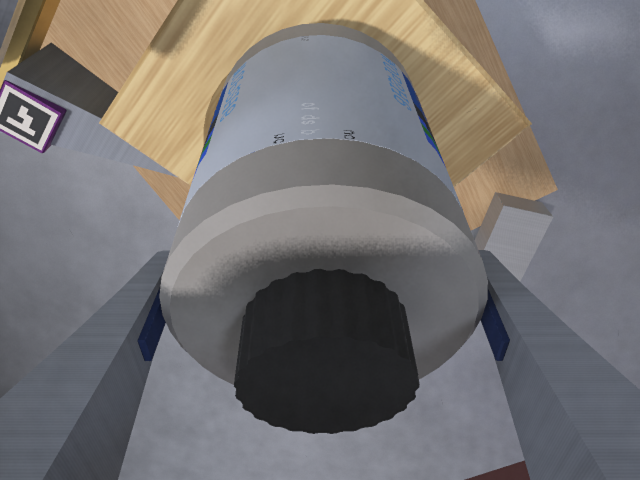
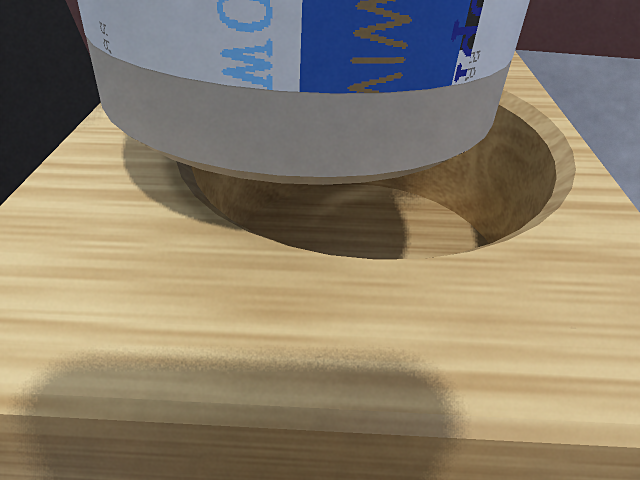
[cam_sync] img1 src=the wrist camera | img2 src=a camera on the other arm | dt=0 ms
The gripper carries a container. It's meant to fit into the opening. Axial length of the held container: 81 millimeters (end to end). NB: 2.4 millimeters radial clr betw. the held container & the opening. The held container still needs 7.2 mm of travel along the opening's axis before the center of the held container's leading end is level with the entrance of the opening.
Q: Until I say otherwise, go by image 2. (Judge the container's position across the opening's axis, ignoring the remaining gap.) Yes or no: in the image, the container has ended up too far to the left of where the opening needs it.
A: Yes
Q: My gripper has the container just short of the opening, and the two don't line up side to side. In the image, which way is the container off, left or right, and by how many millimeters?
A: Left, 10.8 mm
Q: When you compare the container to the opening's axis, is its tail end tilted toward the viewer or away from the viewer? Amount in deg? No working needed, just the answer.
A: Away, 5°
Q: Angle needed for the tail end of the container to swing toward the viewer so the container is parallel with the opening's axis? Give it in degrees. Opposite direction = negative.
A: 5
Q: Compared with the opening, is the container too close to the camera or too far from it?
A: Too close
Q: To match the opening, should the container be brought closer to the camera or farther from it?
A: Farther
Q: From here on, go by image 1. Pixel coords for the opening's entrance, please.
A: [307, 150]
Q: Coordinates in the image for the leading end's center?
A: [318, 123]
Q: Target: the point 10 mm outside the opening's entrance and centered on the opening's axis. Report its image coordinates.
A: [306, 165]
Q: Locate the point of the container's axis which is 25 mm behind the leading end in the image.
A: [319, 174]
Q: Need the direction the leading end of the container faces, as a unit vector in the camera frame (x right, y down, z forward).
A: [-0.02, -0.67, 0.74]
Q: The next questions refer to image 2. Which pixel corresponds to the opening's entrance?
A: [370, 129]
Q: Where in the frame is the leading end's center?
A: [301, 100]
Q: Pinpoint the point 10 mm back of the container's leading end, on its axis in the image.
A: [304, 28]
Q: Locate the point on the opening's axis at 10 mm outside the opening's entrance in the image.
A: [374, 69]
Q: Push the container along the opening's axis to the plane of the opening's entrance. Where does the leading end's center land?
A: [303, 143]
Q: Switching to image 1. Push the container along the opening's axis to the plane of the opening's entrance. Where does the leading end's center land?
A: [318, 114]
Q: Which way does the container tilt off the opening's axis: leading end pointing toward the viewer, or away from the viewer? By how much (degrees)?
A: Toward, 5°
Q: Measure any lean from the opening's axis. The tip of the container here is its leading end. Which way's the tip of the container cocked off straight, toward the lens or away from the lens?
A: Toward
